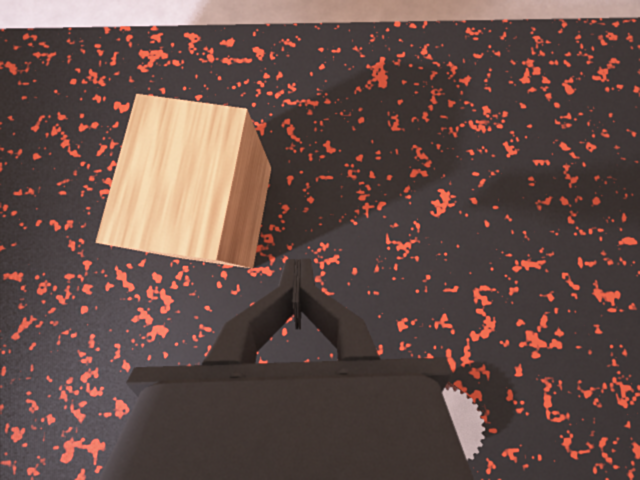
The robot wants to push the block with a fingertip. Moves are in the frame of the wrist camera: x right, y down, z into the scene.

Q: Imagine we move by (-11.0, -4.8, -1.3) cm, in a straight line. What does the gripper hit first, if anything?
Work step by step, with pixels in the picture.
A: Path of the gripper's tip: (299, 272) to (67, 174)
Height above the table: 6.9 cm to 9.0 cm
After 3.6 cm, a finger hits the block at (215, 260).
Answer: The block
